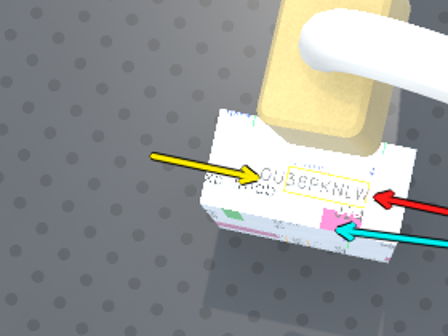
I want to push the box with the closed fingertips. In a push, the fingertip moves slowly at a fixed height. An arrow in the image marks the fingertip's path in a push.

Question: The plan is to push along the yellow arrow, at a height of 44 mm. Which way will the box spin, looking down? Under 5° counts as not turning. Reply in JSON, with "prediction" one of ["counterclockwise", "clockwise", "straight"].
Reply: {"prediction": "straight"}
